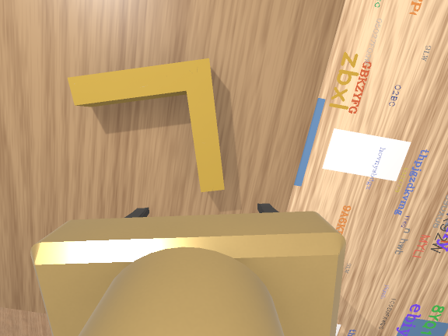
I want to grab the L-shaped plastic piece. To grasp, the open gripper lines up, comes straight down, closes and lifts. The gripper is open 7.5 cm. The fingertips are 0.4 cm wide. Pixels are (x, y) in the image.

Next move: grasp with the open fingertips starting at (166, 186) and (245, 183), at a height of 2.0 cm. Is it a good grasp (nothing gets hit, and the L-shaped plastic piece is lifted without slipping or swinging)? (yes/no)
yes
